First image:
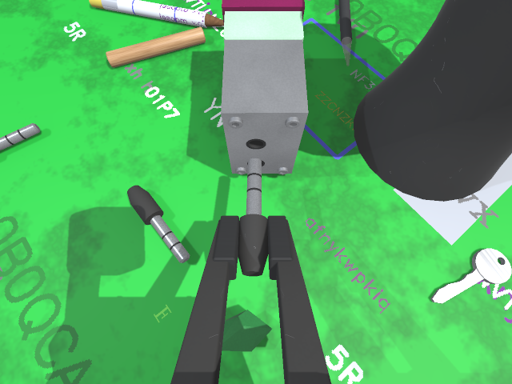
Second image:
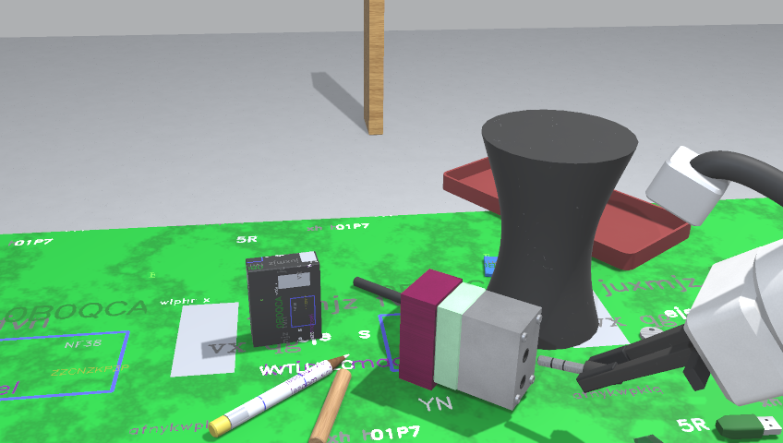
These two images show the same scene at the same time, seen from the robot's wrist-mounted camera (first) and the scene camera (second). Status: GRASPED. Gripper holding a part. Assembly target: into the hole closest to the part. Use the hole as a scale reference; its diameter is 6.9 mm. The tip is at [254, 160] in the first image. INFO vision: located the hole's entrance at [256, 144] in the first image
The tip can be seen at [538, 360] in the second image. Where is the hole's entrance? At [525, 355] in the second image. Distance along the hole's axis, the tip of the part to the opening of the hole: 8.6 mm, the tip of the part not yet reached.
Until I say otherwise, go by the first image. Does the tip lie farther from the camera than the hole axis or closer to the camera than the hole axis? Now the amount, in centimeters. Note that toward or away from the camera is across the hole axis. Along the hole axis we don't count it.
Closer, 0.03 cm

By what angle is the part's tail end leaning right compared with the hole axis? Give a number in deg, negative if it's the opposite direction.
-1

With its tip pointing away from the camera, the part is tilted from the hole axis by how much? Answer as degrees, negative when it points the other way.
+9

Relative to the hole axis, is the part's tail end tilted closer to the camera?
Yes
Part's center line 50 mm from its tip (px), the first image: [252, 269]
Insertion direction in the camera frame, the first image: [0.00, -0.93, 0.36]
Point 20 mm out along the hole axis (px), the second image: [556, 365]
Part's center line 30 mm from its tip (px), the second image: [585, 370]
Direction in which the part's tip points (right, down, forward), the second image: [-0.84, -0.11, 0.53]
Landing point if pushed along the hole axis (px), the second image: [525, 355]
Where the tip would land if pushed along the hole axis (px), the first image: [254, 143]
